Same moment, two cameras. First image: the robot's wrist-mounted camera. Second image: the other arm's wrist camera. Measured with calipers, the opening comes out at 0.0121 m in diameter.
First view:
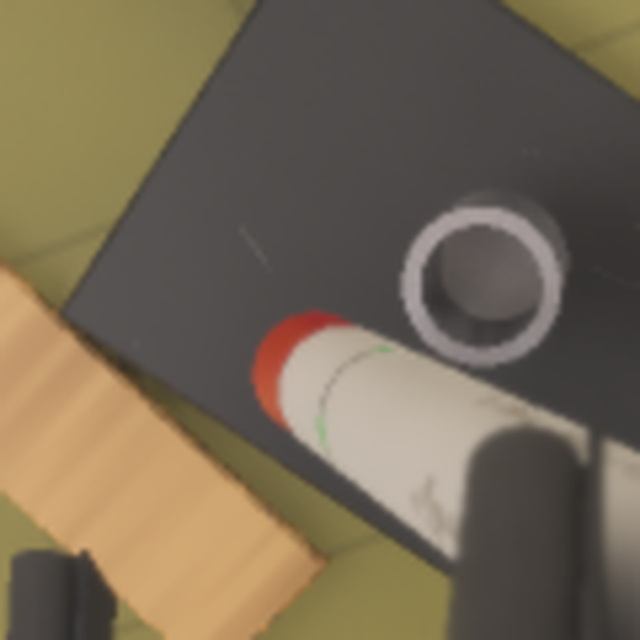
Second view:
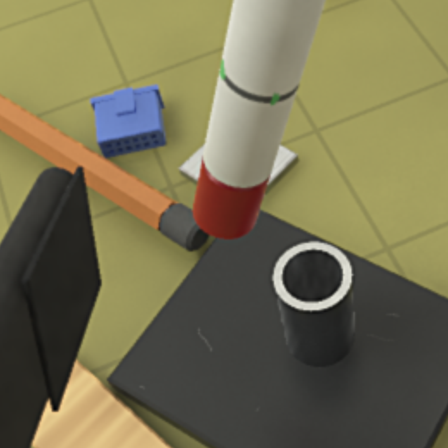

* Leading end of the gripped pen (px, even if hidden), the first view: (312, 372)
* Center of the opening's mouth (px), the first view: (481, 286)
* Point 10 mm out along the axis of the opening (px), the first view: (475, 297)
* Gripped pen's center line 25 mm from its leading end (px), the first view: (371, 408)
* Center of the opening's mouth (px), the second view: (312, 275)
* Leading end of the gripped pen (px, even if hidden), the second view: (223, 216)
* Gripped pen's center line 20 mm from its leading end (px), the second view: (245, 133)
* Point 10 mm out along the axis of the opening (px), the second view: (309, 248)
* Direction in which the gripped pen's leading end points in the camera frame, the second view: [-0.22, 0.56, 0.80]
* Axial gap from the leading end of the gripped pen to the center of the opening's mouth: 29.1 mm
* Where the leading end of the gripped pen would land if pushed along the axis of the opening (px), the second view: (247, 300)
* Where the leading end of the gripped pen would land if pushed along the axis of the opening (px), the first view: (352, 331)
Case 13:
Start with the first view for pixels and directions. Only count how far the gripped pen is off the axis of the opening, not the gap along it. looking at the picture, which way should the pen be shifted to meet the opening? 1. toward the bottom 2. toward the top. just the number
2
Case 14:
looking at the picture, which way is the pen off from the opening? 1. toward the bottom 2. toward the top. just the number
1
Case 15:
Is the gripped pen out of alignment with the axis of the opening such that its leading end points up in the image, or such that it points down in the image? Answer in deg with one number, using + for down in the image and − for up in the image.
2
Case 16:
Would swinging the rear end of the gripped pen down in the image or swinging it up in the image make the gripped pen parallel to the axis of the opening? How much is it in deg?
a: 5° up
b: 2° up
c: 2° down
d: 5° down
c
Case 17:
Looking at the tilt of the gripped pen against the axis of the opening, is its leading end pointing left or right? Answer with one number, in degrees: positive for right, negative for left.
-18
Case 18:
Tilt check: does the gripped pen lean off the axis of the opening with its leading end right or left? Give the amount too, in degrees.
18° left
